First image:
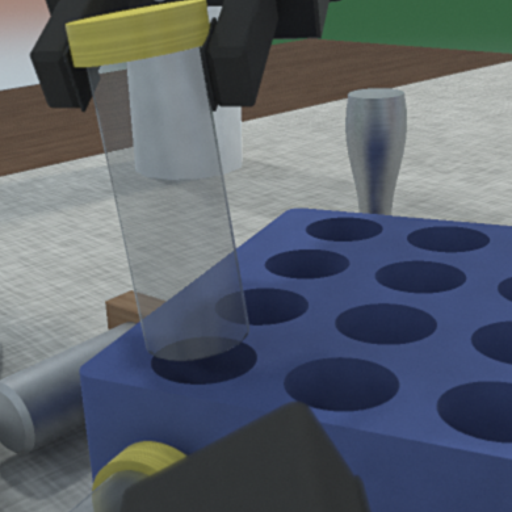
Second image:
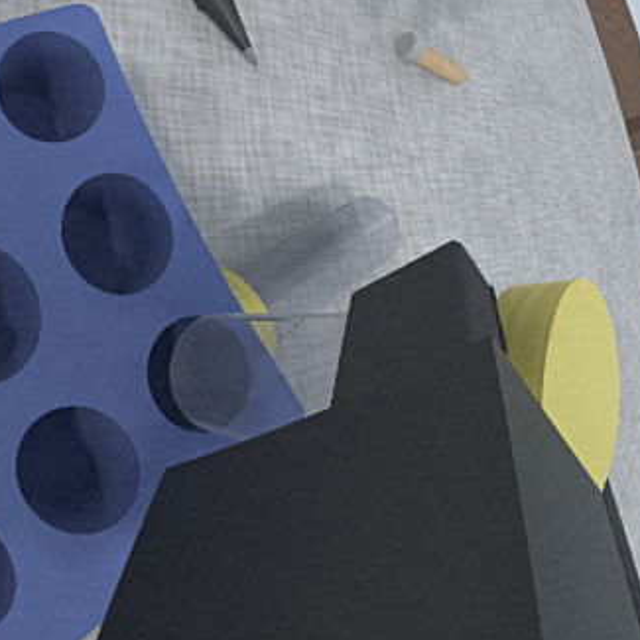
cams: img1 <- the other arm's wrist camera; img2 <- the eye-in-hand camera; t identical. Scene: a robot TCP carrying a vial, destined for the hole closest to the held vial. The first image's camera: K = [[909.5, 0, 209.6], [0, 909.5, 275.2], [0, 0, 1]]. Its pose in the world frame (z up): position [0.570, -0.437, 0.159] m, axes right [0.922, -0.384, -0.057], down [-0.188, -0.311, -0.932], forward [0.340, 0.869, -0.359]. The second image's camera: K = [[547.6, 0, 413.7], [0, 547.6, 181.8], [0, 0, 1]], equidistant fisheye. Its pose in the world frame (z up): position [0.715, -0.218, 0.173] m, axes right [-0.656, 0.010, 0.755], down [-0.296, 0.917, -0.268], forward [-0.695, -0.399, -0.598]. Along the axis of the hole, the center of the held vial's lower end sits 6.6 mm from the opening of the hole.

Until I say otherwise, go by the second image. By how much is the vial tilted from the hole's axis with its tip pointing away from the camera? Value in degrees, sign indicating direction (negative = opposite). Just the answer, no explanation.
-5
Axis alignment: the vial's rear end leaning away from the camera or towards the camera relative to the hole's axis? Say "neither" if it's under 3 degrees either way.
away
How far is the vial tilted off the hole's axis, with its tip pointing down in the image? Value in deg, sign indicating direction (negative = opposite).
-5
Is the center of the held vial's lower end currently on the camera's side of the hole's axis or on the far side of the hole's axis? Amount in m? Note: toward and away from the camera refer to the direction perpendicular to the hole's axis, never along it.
far side, 0.0016 m
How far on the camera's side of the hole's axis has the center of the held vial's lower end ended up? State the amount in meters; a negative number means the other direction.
-0.0016
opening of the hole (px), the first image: (204,359)
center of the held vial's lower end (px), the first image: (198,339)
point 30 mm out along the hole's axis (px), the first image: (197,257)
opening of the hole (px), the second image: (201,374)
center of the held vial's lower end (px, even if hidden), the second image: (219,372)
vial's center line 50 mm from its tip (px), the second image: (380,391)
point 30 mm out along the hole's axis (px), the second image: (268,374)
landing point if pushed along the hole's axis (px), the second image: (206,372)
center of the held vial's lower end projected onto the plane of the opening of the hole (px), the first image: (199,361)
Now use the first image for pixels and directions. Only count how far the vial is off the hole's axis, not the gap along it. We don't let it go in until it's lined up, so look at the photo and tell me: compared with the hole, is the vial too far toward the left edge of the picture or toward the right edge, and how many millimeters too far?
Toward the left edge, 1.2 mm
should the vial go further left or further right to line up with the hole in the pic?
further right
